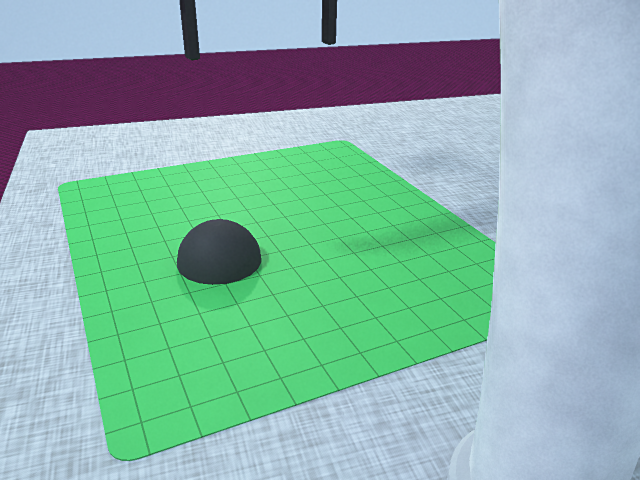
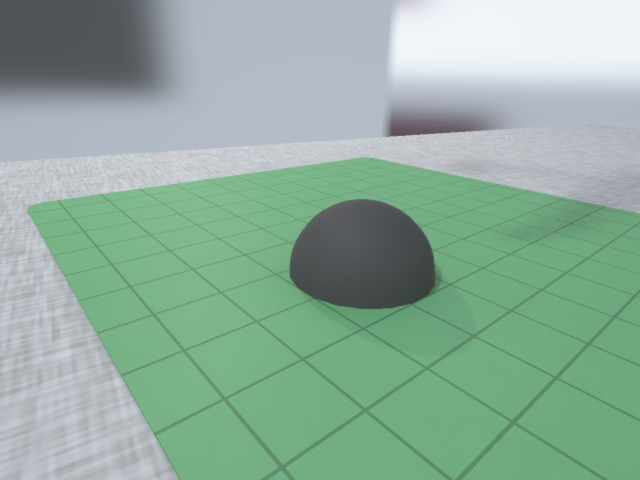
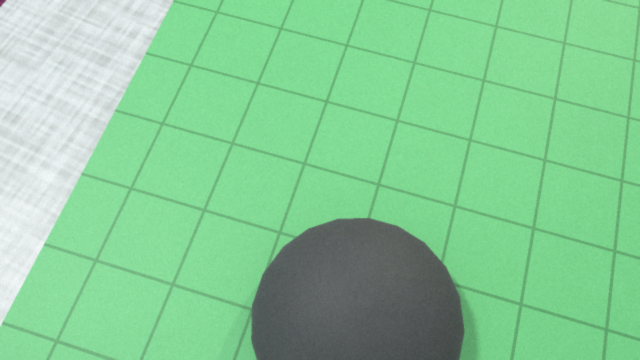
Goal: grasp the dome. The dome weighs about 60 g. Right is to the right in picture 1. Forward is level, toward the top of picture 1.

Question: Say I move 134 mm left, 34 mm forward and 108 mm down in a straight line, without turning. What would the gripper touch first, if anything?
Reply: Nothing
